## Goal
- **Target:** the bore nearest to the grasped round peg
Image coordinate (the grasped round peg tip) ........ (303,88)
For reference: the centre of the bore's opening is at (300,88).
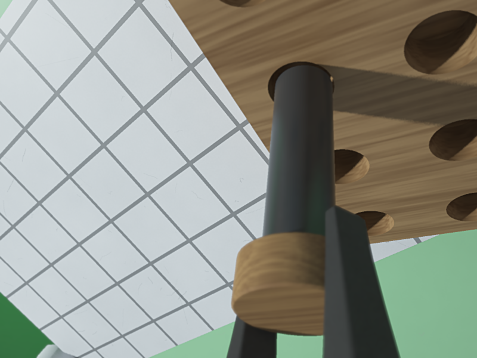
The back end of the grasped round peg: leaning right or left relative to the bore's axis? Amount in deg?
0 degrees

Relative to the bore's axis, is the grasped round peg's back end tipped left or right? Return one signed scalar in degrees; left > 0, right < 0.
0

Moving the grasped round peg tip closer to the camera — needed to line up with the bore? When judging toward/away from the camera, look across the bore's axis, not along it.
No

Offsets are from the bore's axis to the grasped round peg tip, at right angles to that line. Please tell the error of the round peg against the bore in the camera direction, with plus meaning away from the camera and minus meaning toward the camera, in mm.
-1.2 mm

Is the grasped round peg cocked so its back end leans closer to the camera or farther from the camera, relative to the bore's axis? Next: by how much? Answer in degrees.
0 degrees
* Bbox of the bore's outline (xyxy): [267, 61, 334, 112]
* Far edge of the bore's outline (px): (299,112)
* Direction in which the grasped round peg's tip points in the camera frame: [0.11, -0.79, 0.60]
